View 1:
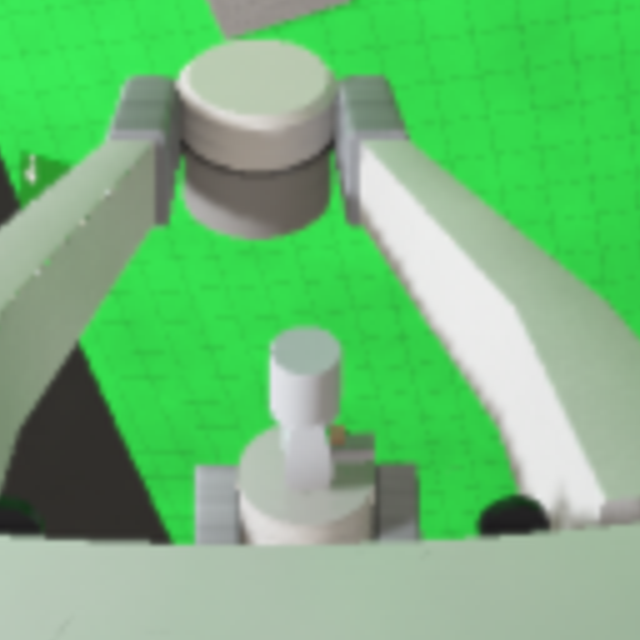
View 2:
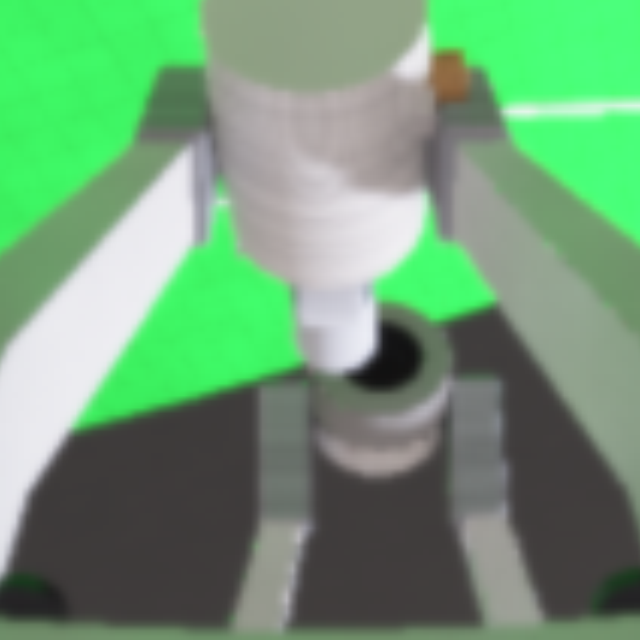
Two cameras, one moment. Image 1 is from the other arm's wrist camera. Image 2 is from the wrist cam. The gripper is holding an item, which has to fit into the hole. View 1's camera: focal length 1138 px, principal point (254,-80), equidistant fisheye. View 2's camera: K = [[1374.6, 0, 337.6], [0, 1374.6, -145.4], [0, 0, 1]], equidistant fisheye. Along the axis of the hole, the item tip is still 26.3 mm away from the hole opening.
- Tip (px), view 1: (305,350)
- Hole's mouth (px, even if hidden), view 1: (257,192)
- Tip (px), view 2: (334,337)
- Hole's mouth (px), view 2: (380,355)
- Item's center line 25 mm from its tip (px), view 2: (328,248)
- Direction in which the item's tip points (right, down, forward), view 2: [0.03, 0.78, 0.63]
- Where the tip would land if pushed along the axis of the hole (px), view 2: (333,417)
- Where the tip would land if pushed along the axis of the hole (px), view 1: (310,240)
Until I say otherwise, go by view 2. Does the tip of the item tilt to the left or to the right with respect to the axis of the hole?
Right
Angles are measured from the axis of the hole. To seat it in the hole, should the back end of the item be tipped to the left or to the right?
right
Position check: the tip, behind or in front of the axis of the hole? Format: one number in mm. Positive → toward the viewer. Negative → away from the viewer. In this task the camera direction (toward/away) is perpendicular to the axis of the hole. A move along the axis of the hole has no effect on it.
13.0
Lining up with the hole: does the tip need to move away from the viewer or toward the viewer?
Away
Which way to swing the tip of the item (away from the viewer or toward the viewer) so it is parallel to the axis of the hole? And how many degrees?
1° toward
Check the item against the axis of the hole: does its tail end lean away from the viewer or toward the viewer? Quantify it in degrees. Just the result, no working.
1° toward
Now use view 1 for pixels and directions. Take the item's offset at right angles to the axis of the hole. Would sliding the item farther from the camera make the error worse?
No
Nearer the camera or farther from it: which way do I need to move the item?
Farther from it.
